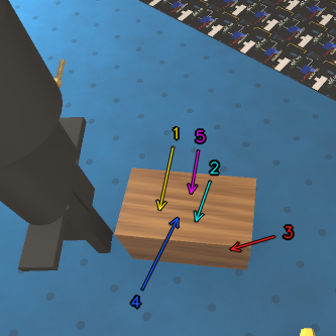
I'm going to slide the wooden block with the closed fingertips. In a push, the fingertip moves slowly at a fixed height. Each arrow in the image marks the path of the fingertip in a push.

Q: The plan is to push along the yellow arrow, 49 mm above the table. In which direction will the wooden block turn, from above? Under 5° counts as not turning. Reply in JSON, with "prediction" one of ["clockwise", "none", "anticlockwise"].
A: {"prediction": "anticlockwise"}
